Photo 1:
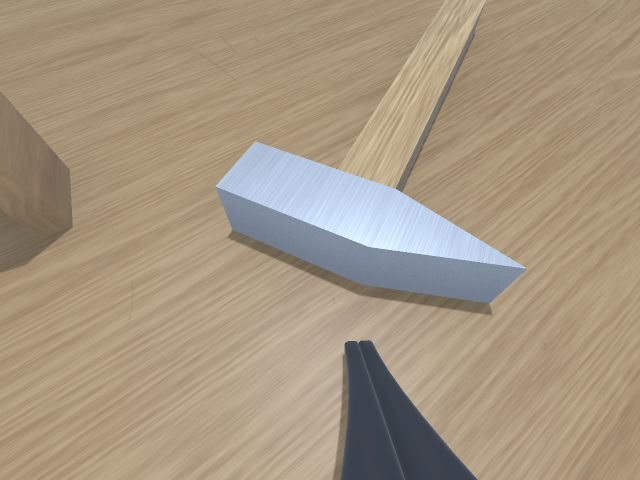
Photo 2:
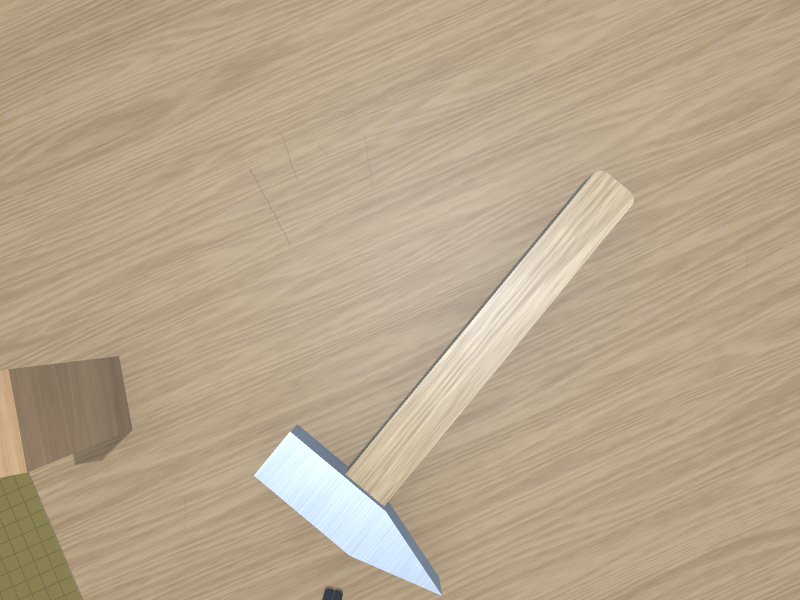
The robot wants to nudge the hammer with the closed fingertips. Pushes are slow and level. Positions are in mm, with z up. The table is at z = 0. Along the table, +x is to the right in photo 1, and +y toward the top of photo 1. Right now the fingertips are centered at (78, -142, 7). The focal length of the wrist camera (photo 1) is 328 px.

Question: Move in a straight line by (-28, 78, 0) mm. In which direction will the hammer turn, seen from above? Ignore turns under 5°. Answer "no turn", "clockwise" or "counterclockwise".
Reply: clockwise

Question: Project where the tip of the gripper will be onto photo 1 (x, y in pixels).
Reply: (292, 186)

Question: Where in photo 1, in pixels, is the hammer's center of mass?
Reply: (349, 201)

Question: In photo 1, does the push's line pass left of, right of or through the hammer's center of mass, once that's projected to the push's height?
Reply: Left of it
